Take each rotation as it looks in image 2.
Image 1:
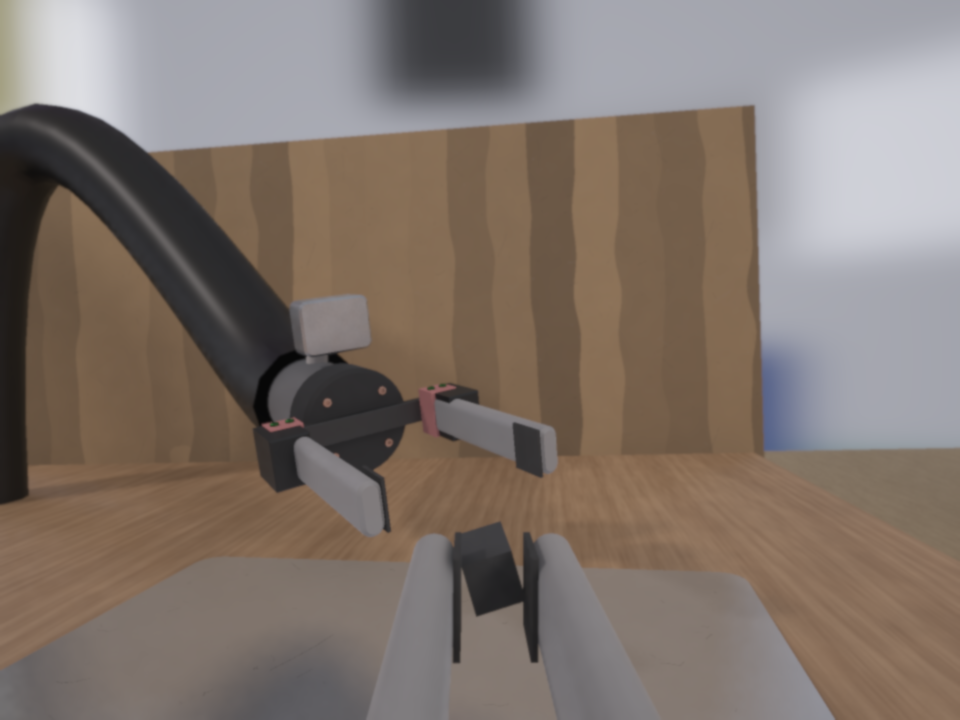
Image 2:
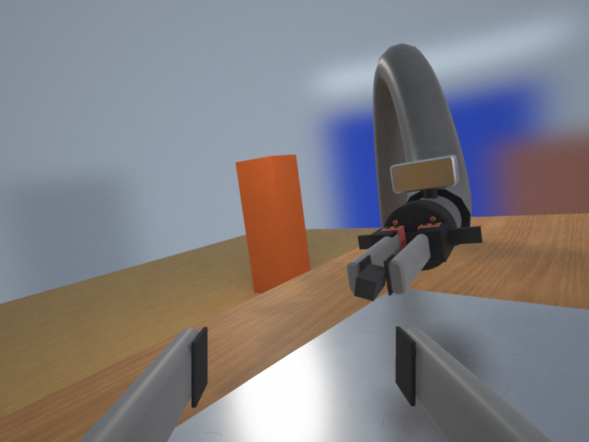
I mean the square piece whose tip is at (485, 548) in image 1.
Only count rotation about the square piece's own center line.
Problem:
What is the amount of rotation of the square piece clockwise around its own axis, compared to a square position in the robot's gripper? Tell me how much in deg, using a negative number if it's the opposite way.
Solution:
17
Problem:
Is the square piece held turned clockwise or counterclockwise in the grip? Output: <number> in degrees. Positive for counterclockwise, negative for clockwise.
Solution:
-17
